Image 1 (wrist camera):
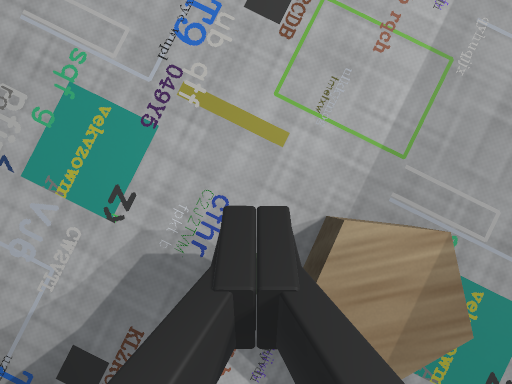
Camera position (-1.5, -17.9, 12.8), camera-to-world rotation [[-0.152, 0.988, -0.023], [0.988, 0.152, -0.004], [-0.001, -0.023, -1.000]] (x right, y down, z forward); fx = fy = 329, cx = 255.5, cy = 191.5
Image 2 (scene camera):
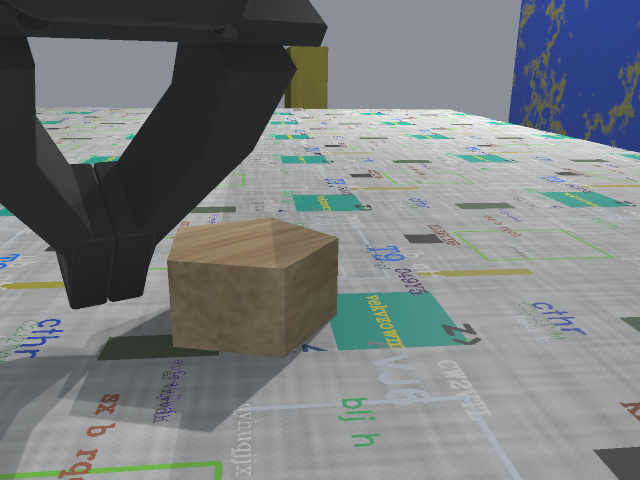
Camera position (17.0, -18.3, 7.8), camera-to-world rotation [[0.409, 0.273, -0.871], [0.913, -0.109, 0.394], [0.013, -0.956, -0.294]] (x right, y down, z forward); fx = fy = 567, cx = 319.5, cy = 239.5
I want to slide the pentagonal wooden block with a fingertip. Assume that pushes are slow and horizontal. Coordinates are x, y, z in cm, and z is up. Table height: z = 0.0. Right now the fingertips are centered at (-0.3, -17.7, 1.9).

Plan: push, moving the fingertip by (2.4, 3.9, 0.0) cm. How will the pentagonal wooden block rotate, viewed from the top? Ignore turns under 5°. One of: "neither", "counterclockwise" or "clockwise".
counterclockwise

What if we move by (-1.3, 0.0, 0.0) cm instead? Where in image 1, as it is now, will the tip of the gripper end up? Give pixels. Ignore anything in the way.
(261, 197)

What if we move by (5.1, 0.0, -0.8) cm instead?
(233, 379)

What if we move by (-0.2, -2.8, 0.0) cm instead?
(172, 216)

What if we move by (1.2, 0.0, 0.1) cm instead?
(250, 273)

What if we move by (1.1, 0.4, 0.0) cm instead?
(264, 271)

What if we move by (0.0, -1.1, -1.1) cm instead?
(226, 228)
